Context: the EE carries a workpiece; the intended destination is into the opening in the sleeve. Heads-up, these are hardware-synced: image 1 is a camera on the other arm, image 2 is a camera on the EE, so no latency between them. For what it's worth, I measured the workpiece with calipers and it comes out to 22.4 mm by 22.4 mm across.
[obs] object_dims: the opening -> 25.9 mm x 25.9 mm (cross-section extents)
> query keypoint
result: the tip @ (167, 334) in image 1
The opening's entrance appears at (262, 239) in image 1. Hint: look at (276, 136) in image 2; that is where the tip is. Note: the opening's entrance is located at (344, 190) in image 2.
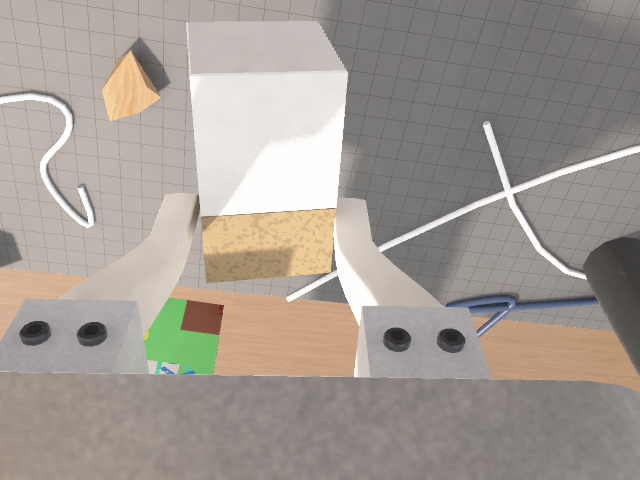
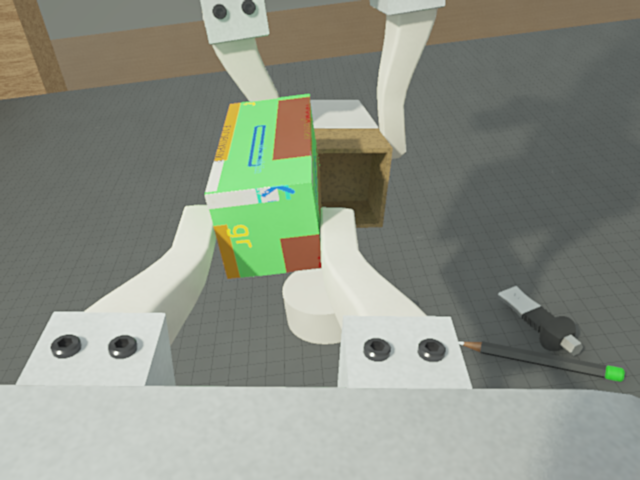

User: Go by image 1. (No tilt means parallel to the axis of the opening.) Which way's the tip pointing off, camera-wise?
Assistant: Toward the camera.
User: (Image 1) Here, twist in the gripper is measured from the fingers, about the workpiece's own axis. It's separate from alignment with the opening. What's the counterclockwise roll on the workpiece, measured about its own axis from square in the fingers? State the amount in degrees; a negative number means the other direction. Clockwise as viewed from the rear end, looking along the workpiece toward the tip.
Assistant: +9
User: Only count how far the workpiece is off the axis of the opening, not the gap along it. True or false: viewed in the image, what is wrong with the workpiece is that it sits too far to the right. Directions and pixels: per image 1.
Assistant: False
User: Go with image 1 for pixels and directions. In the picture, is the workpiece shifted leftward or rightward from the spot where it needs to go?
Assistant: It's shifted leftward.
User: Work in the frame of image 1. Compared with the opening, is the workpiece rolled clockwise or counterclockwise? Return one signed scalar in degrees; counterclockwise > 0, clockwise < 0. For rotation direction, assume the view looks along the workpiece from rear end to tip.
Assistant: +11
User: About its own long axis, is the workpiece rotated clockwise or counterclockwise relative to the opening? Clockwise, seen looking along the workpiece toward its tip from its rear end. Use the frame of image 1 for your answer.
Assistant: Counterclockwise
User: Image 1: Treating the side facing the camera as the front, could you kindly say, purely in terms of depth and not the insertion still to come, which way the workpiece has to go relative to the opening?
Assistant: Toward the back
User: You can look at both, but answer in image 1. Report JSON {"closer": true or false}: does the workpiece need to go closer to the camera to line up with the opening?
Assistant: {"closer": false}
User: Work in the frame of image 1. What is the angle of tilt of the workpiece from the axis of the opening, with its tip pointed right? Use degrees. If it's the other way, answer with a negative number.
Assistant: +8
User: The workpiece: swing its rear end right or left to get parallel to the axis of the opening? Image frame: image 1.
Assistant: Right
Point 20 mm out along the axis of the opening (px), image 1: (262, 298)
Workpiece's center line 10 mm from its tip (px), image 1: (165, 362)
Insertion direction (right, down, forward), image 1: [0.06, -0.79, -0.61]
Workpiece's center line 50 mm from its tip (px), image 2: (267, 229)
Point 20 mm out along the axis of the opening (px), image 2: (358, 219)
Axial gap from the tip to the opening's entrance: 7.6 mm
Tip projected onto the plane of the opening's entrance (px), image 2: (273, 126)
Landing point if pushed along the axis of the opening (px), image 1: (164, 309)
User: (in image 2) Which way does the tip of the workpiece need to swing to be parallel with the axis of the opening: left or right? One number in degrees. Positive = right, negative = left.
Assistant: -9
